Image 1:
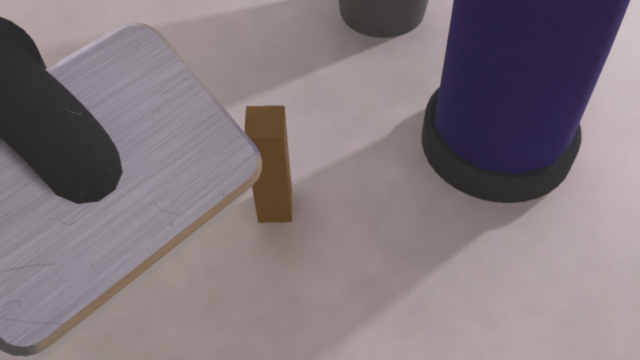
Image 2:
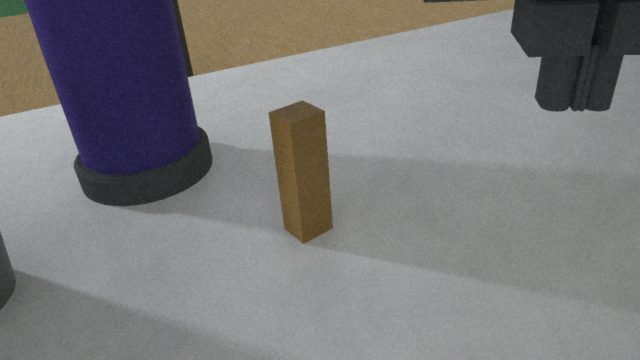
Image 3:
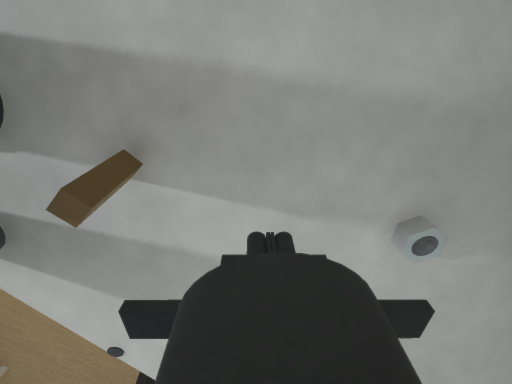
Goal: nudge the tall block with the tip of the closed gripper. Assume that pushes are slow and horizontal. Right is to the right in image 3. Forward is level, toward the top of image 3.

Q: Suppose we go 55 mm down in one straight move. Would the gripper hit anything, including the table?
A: No.
